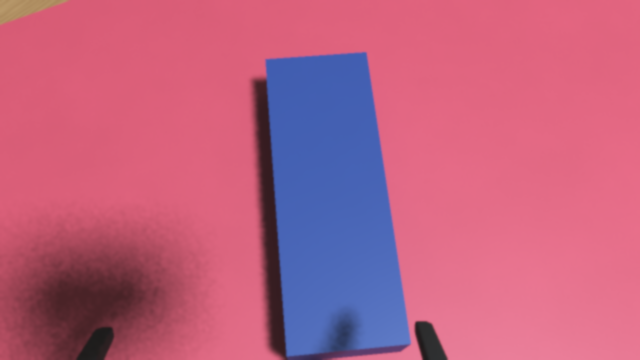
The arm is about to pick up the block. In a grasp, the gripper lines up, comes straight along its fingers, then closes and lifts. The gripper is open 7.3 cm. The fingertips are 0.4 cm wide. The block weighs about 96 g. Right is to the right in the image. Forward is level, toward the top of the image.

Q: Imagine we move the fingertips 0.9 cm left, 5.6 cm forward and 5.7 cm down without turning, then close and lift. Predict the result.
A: A finger hits the block on the way in.

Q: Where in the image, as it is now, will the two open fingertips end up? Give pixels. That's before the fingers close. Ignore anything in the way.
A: [157, 197] and [354, 194]

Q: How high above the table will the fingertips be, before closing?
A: 1.4 cm

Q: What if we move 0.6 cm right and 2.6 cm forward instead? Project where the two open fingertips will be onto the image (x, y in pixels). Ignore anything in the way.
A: [152, 228] and [432, 224]

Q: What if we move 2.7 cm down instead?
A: [143, 345] and [398, 340]

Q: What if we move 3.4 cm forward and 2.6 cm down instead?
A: [155, 228] and [393, 225]
